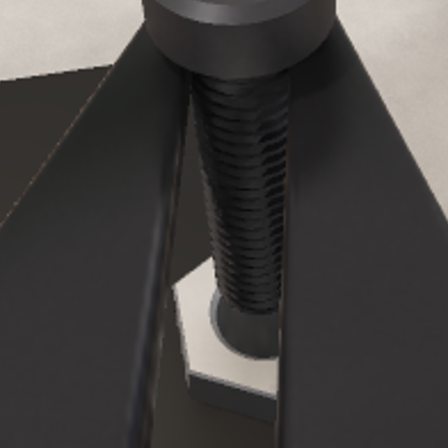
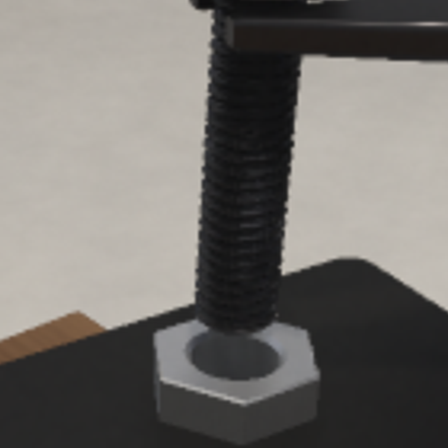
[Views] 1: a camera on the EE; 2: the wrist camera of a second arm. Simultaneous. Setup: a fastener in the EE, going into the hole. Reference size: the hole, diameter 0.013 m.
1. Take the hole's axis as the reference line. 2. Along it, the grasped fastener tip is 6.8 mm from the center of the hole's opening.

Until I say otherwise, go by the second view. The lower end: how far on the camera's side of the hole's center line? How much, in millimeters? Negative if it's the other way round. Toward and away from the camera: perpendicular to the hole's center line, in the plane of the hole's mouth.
0.7
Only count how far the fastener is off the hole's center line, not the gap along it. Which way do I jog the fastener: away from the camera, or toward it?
away
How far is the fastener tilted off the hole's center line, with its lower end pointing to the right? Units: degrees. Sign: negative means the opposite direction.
-1
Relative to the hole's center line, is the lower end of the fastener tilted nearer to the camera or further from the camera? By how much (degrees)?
Further, 2°
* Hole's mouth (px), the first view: (265, 309)
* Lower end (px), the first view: (261, 276)
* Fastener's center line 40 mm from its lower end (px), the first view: (245, 66)
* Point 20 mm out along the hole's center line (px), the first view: (265, 222)
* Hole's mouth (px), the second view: (235, 353)
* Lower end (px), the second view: (235, 313)
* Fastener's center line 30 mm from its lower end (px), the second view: (250, 114)
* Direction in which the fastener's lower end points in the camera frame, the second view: [-0.03, 0.76, 0.65]
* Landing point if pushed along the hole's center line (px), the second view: (232, 355)
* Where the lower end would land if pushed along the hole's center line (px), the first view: (261, 304)
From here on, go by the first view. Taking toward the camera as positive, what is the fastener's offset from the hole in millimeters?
-0.7 mm
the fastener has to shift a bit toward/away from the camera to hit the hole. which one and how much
toward, 0.7 mm
